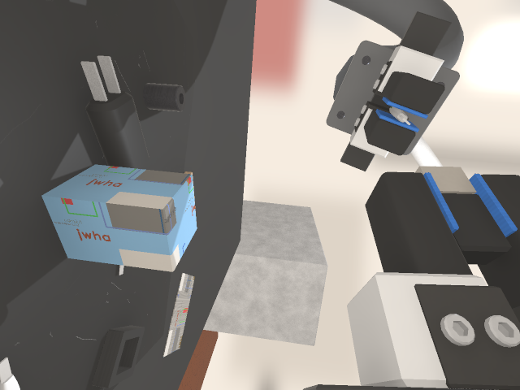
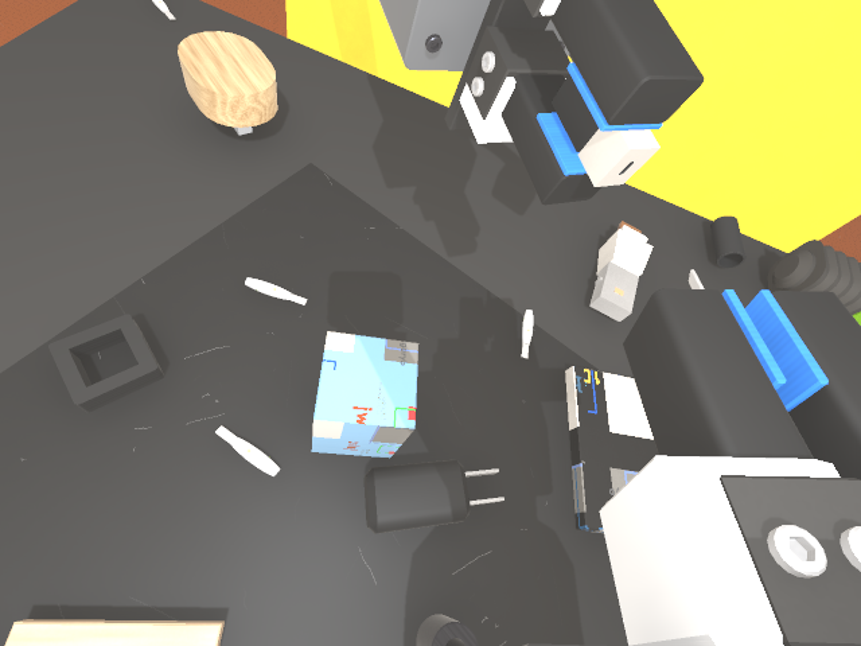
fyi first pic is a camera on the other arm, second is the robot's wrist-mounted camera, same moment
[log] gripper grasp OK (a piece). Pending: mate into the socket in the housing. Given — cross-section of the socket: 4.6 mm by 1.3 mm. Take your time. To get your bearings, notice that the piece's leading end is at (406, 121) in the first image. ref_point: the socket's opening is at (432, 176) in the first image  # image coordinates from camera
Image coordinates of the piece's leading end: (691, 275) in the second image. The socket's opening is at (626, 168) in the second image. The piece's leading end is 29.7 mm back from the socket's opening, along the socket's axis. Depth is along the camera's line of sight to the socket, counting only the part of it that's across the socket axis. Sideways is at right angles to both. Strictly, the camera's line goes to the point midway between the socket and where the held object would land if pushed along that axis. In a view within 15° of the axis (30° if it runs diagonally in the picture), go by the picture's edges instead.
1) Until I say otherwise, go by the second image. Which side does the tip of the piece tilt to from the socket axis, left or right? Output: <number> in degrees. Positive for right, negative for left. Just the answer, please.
+1.0
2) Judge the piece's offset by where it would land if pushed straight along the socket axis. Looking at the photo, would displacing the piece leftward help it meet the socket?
Yes
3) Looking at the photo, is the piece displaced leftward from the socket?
No
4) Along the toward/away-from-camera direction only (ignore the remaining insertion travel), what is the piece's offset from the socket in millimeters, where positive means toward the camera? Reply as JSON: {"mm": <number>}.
{"mm": 1}
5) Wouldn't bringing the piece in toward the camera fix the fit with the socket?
No
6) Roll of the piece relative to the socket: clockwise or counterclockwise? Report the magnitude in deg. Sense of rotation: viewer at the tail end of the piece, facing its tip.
Can't tell exactly from this view: probably between 13.0° counterclockwise and 43.0° counterclockwise. I'd look again from closer, or from another side.
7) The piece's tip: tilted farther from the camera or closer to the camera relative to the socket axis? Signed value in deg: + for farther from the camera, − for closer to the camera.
+28.8
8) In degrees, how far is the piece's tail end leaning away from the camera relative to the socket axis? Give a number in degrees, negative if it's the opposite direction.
-28.8
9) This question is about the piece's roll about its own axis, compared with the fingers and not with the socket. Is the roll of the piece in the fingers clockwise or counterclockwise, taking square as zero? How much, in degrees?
Unclear from this view: somewhere between 5.0° counterclockwise and 34.0° counterclockwise. I'd look again from closer, or from another side.
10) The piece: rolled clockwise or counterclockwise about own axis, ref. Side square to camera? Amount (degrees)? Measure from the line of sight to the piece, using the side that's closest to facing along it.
Hard to tell from this view: somewhere between 31.0° clockwise and 1.0° clockwise. A closer look or another angle would help.
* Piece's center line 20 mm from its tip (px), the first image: (398, 113)
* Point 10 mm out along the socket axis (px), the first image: (420, 155)
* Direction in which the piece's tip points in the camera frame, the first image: [-0.29, 0.43, -0.86]
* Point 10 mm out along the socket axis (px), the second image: (645, 203)
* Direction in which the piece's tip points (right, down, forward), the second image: [0.02, -0.77, 0.63]
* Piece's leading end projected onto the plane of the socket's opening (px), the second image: (630, 164)
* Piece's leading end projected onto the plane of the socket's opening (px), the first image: (436, 176)
